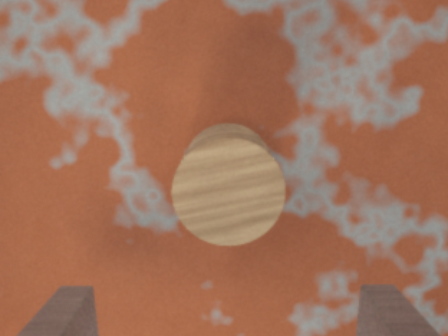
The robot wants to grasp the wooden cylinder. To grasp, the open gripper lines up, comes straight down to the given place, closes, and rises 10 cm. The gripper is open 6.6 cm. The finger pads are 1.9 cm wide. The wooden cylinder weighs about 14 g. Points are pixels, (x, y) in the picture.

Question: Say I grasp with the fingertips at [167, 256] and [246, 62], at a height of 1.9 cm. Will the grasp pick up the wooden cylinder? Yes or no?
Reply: Yes
